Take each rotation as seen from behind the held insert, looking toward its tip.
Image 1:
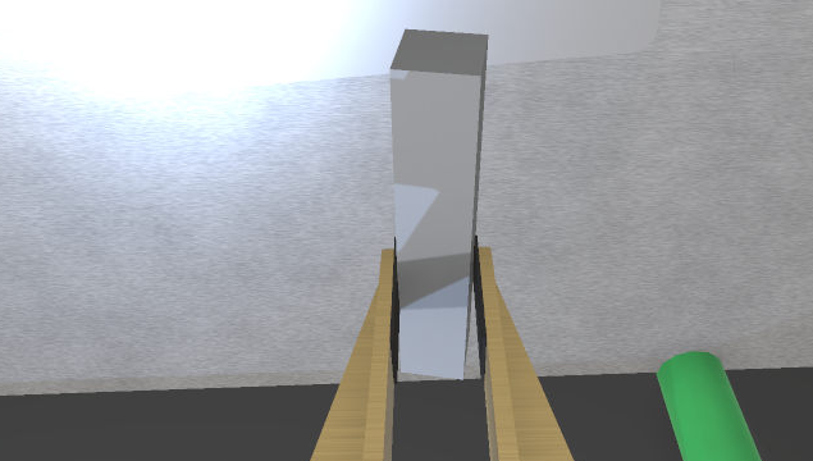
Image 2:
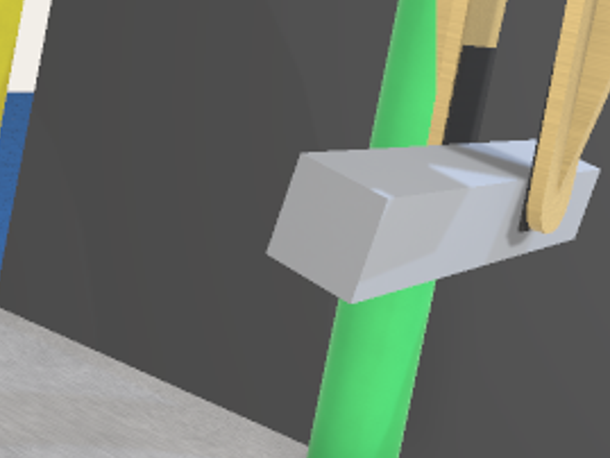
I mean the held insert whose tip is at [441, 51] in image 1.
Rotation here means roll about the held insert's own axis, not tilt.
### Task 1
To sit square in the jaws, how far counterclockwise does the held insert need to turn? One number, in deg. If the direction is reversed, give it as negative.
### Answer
-9
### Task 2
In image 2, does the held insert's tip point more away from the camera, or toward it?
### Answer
Toward
